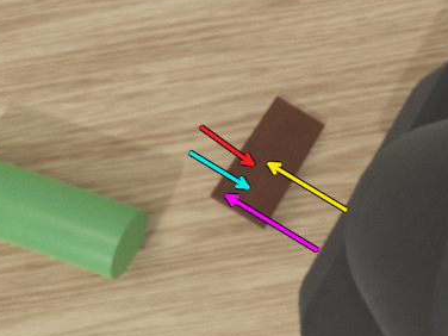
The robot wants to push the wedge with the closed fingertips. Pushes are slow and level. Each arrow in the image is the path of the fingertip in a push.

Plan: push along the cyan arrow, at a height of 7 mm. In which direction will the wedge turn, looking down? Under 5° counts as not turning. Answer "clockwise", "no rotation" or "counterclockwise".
counterclockwise
